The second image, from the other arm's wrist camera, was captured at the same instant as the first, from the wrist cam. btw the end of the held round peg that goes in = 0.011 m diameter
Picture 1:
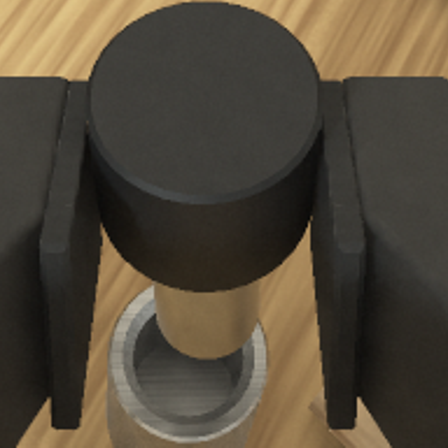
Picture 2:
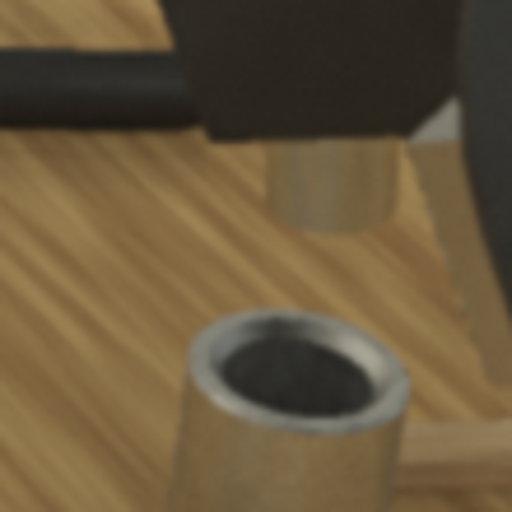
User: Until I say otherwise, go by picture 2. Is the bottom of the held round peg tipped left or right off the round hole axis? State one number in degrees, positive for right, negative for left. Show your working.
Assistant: Bottom at (331, 199)
10 mm back along its center line: (333, 95)
If it were straight, that would be at (348, 95)
The difference has a component of 14.6 px left
At about 12.47 px/mm, that's 14.6 / 12.47 = 1.2 mm
Its top leans asin(1.2 / 10) = 7° that way, so its bottom points right
Final answer: +7
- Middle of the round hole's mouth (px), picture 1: (188, 354)
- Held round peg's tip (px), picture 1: (207, 306)
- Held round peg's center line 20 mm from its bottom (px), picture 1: (206, 213)
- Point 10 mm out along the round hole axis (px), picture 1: (193, 325)
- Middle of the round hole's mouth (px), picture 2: (299, 367)
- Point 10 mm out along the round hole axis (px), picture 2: (314, 267)
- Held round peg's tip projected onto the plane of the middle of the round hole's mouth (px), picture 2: (306, 362)
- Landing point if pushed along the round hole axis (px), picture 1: (198, 355)
